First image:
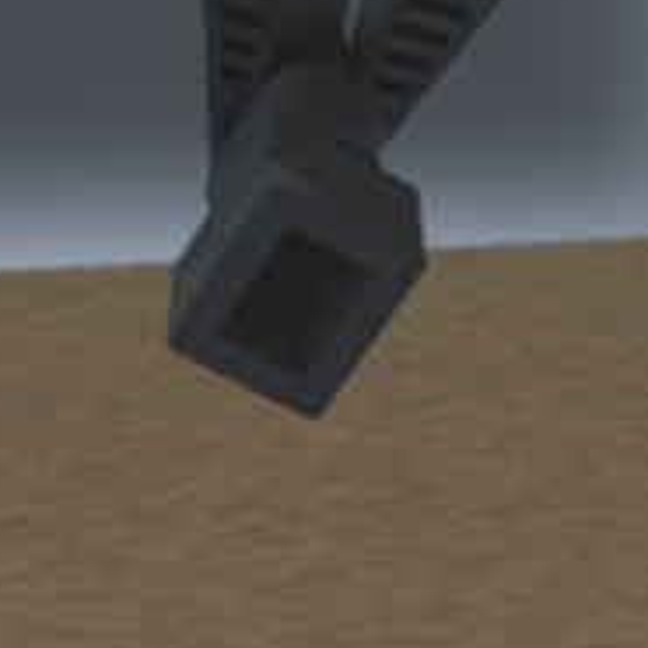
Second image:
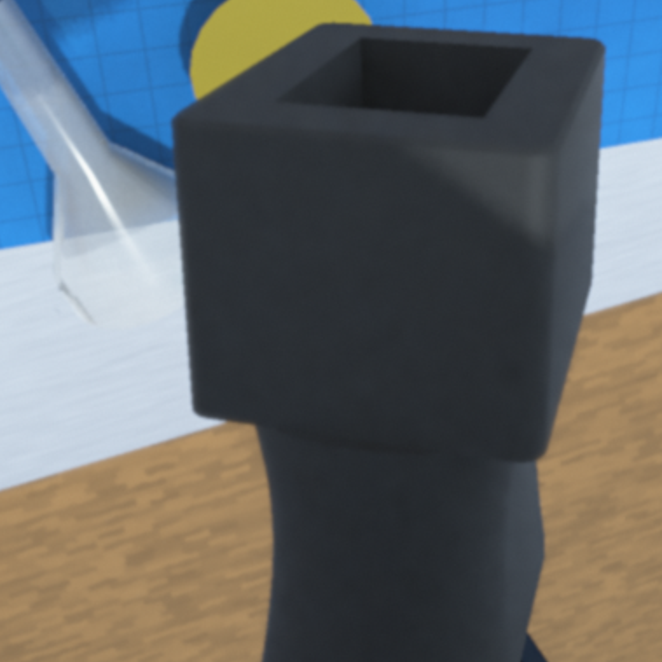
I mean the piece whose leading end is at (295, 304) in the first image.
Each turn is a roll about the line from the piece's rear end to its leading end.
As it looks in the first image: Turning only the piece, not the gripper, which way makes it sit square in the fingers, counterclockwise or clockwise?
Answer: counterclockwise
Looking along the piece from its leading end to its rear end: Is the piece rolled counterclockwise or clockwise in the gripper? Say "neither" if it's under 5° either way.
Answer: clockwise
